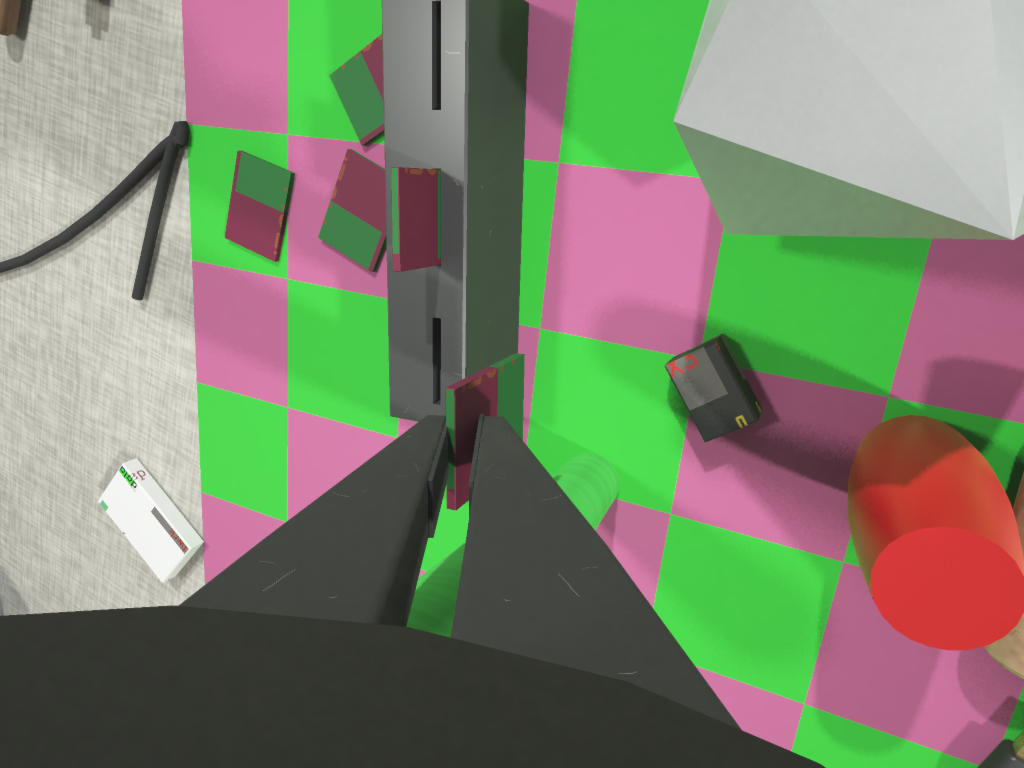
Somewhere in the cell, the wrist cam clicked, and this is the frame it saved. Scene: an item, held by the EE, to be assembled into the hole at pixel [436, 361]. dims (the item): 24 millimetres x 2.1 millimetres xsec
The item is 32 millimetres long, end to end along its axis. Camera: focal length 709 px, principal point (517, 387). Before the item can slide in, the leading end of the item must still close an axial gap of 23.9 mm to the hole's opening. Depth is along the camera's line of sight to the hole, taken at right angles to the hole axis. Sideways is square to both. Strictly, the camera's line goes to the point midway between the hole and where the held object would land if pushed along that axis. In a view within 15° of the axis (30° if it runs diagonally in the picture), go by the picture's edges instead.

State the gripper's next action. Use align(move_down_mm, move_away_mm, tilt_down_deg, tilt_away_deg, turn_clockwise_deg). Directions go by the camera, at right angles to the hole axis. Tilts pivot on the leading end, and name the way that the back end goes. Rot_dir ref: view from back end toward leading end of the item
align(-18.9, 29.8, 0, 0, 1)
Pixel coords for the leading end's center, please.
(519, 405)
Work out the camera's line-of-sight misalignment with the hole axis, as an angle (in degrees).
33
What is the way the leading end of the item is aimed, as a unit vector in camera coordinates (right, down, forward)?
[0.40, -0.24, 0.88]
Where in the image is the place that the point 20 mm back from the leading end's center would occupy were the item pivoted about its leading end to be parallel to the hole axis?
(479, 431)
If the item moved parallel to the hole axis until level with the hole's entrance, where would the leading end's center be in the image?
(557, 380)
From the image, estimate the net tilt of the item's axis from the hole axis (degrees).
0
